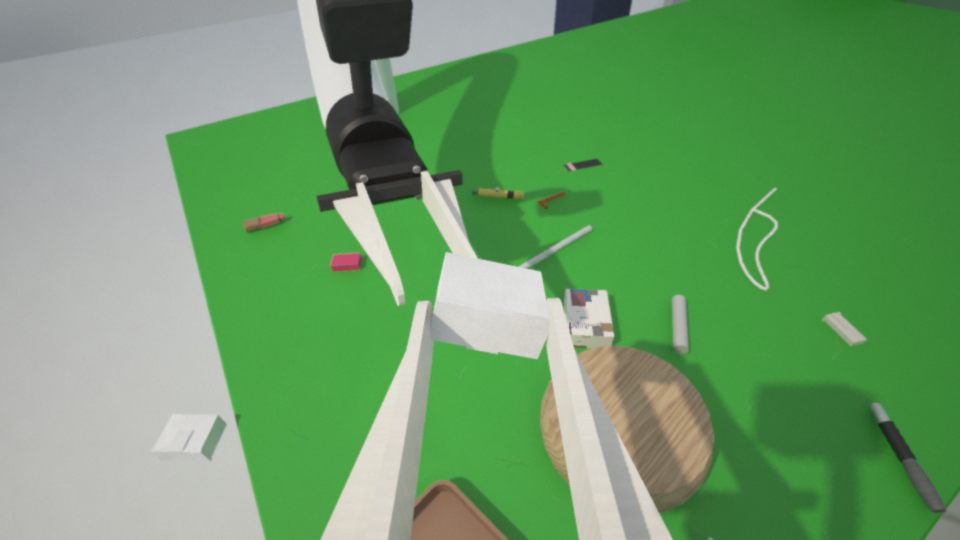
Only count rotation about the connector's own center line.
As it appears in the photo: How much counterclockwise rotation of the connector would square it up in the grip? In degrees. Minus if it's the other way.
15
